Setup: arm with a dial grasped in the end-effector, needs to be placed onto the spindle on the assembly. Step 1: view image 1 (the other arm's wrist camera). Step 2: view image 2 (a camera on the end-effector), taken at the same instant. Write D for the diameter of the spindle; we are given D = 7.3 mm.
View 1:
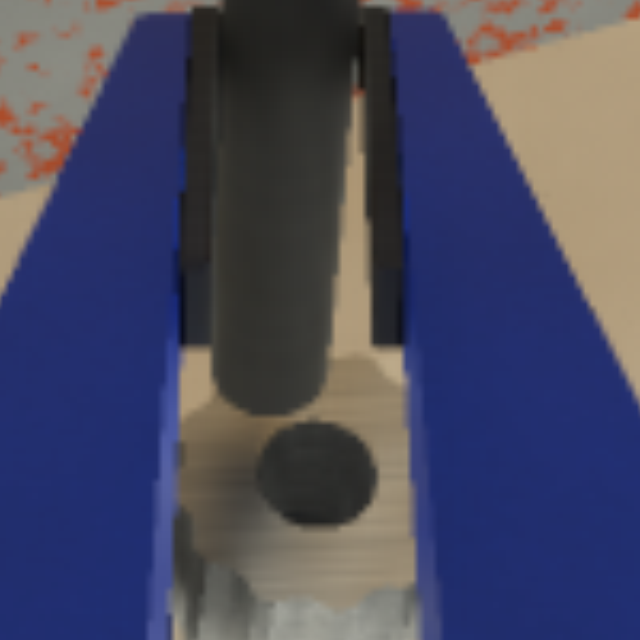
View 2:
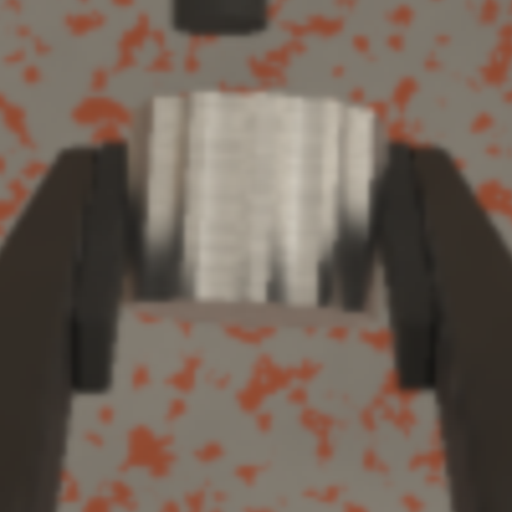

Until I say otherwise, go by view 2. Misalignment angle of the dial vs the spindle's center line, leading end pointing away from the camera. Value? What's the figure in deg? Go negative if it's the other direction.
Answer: 0

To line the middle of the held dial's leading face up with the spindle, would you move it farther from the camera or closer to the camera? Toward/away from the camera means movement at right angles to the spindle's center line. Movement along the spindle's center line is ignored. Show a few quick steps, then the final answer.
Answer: View 2: leading end at (258, 116), spindle at (219, 26)
View 1: leading end at (317, 474), spindle at (269, 364)
Let g be the gap along the axis, d the offset away from view 2's camera, and s the offset to the right in view 2
s ≈ 2.8 mm
In view 2 it looks 6.5 mm out along the axis: 0.98 g + 0.21 d = 6.5
In view 1 it looks 6.5 mm out along the axis: 0.51 g - 0.85 d - 0.13 s = 6.5
Solving: g = 7.4 mm, d = -3.6 mm
Final answer: Farther
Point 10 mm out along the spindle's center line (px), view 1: (264, 446)
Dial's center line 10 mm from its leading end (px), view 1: (302, 550)
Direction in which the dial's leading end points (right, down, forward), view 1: [0.10, -0.65, -0.76]
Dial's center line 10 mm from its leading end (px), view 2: (252, 254)
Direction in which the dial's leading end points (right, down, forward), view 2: [0.05, -0.98, 0.19]
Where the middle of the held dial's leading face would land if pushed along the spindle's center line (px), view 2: (258, 15)
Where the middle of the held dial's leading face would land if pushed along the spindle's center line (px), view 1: (322, 413)
